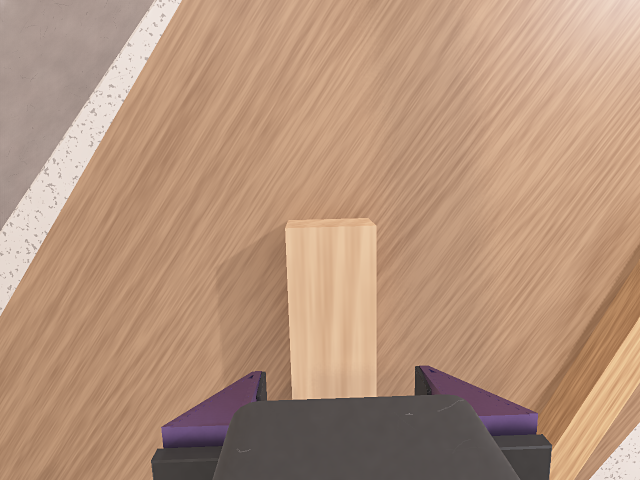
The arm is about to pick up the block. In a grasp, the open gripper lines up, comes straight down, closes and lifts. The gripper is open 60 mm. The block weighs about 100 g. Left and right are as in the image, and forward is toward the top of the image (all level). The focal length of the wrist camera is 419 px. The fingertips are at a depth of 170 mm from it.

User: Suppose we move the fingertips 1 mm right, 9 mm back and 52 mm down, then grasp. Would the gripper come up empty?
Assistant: No.

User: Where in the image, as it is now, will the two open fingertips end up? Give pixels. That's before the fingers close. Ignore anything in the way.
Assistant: (278, 353) and (390, 349)

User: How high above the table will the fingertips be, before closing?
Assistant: 25 mm
